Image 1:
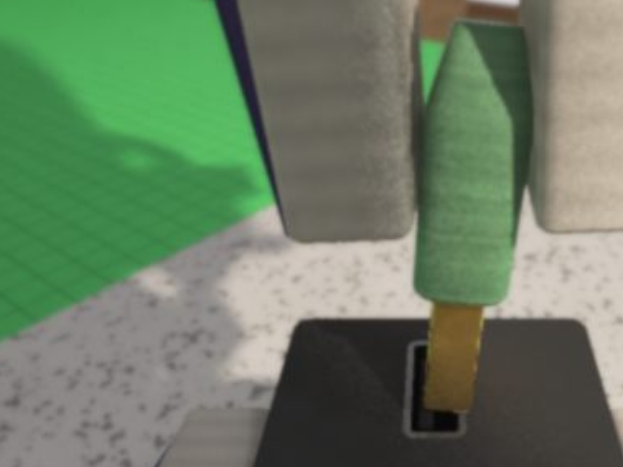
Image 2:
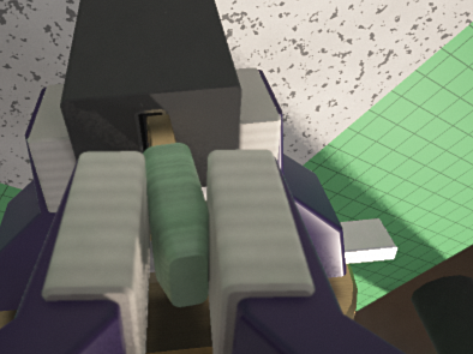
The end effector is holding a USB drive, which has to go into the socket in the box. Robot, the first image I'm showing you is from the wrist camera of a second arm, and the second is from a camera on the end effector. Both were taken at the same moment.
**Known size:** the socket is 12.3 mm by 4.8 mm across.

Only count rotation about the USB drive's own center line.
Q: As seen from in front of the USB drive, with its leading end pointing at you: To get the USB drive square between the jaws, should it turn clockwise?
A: no

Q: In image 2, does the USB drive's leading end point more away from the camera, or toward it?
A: away
